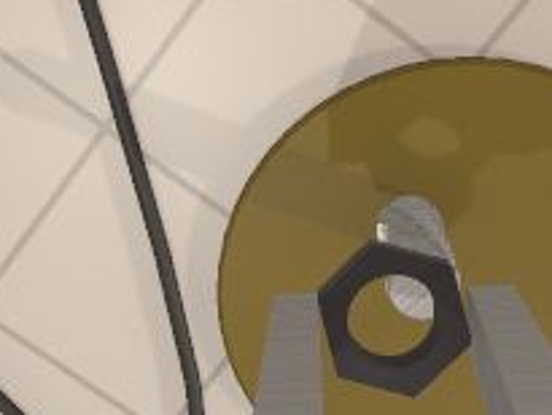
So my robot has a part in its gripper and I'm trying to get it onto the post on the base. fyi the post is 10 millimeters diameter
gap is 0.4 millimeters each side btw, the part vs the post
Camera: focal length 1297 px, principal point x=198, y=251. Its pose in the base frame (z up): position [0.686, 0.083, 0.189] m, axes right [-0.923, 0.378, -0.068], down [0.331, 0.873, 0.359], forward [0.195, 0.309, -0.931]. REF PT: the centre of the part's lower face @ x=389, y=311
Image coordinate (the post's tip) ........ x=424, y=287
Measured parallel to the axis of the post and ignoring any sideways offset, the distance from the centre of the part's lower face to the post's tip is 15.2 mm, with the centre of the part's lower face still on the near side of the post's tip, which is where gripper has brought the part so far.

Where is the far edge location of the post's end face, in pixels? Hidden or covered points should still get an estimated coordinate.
x=430, y=319
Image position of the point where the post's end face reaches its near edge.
x=417, y=255
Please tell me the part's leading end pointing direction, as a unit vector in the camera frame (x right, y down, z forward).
[0.07, -0.09, 0.99]
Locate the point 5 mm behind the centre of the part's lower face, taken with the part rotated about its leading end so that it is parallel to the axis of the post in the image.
x=392, y=328
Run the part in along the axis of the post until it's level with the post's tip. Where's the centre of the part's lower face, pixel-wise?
x=381, y=265
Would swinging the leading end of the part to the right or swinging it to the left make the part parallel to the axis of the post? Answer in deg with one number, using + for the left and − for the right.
-4
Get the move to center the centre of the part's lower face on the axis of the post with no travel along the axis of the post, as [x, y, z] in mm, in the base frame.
[-4.3, 5.0, 0.0]
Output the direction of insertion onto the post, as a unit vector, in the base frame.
[0.00, 0.00, -1.00]
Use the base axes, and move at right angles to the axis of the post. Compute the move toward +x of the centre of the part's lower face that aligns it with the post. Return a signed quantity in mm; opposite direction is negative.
-4.3
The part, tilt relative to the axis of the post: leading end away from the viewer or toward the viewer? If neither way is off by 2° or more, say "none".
away
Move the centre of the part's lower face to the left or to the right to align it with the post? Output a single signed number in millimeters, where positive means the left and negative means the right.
-4.9
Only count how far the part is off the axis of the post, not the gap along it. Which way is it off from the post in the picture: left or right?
Left
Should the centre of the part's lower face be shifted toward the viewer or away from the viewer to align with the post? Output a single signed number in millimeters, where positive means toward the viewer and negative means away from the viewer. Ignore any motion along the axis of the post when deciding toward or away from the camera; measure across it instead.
-4.4
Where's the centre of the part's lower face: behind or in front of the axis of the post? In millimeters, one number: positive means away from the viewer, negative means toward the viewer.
-4.4
